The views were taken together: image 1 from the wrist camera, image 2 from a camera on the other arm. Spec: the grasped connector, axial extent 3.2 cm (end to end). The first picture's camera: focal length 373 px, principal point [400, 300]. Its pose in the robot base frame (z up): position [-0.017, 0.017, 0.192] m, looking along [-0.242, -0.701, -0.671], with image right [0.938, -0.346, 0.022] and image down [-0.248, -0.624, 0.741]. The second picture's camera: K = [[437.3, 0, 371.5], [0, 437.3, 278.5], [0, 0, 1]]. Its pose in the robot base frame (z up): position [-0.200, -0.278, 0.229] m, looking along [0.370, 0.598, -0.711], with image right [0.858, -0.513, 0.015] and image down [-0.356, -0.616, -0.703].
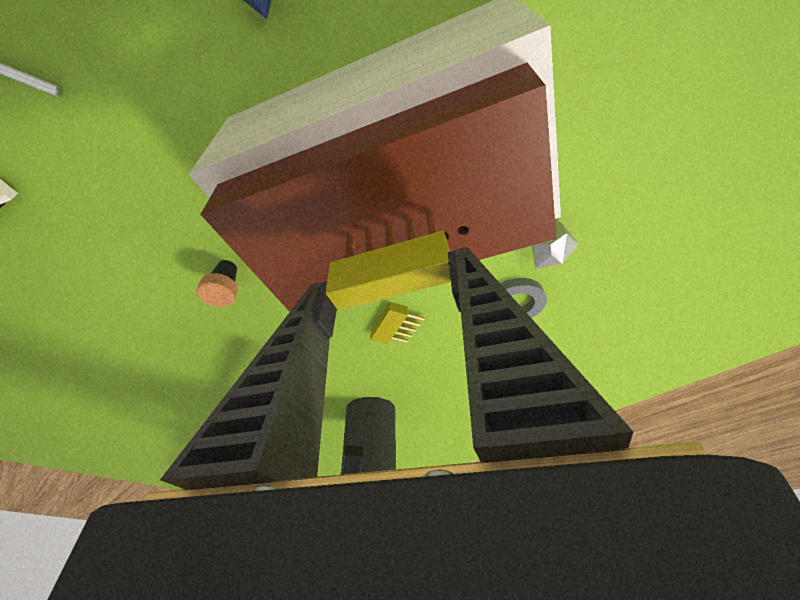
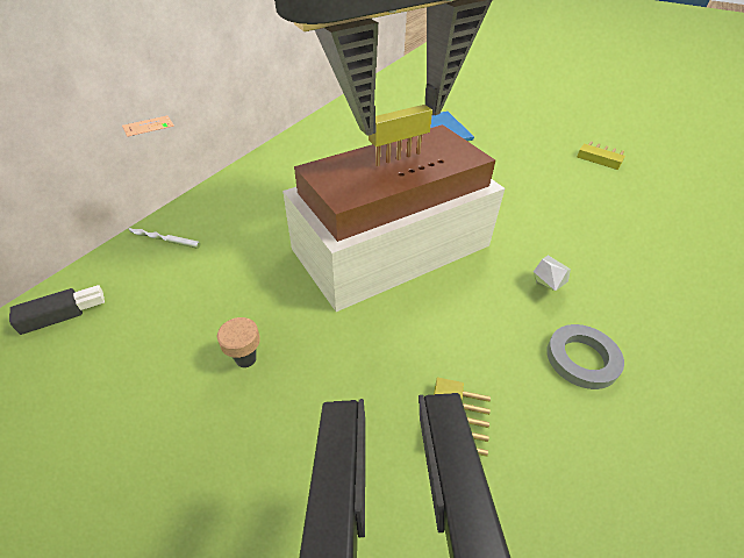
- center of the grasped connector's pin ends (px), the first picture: [389, 227]
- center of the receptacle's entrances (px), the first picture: [423, 242]
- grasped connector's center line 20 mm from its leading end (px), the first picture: [389, 263]
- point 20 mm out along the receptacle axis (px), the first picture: [427, 278]
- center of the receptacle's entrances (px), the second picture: [421, 167]
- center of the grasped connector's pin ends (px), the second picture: [398, 159]
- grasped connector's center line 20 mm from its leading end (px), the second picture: [400, 130]
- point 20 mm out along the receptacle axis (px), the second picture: [424, 139]
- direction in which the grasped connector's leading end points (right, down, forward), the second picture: [-0.02, 0.70, 0.71]
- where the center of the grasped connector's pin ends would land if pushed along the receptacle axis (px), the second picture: [398, 162]
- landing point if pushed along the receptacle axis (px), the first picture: [389, 224]
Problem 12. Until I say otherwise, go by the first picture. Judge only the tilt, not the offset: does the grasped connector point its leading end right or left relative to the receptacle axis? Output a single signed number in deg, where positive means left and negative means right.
0
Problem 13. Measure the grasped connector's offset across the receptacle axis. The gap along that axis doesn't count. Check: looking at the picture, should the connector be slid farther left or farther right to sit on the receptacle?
Farther right
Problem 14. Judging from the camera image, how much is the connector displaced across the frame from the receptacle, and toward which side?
13 mm toward the left
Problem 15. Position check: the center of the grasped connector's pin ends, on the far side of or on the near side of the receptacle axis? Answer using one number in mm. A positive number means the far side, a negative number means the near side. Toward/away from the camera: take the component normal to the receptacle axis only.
-10
